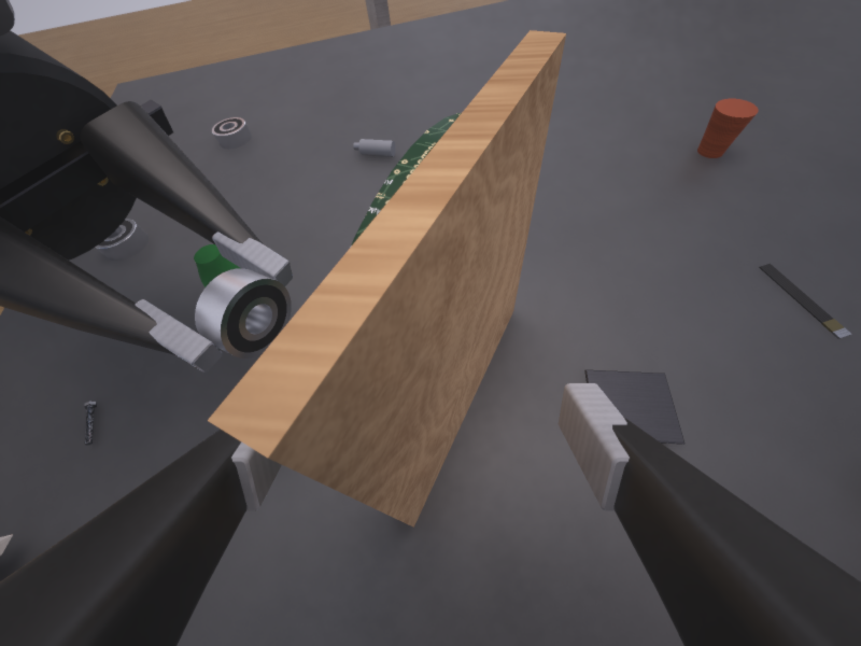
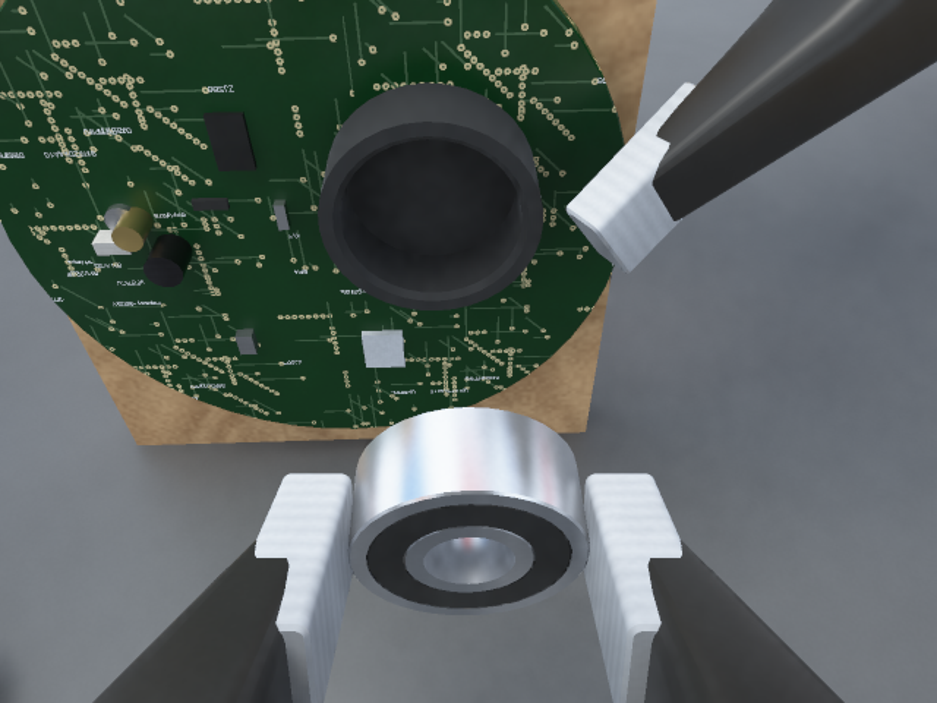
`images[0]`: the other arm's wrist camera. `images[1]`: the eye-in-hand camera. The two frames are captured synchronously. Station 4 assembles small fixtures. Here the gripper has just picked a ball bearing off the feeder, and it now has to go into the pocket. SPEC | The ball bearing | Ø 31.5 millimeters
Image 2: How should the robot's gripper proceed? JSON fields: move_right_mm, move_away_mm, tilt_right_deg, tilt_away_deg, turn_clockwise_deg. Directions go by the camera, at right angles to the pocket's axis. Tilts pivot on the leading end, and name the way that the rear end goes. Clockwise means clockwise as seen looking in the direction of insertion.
{"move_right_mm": -5.1, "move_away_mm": -12.1, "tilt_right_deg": 0, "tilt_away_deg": 0, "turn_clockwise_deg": 0}
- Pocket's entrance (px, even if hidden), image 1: [357, 334]
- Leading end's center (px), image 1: [259, 319]
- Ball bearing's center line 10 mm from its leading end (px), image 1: [240, 310]
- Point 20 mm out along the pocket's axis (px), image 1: [307, 313]
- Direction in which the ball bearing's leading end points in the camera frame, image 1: [0.89, 0.34, -0.31]
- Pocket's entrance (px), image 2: [431, 226]
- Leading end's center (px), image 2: [466, 479]
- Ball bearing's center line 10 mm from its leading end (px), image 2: [468, 541]
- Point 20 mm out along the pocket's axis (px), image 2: [430, 300]
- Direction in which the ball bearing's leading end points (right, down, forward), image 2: [-0.03, -0.70, 0.71]
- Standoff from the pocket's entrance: 45.3 mm
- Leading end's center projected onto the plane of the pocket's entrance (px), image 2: [460, 279]
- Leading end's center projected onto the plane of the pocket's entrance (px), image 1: [359, 364]

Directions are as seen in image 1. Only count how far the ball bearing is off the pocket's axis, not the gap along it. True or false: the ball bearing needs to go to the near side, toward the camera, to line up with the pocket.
True

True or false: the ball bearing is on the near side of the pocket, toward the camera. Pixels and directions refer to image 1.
False
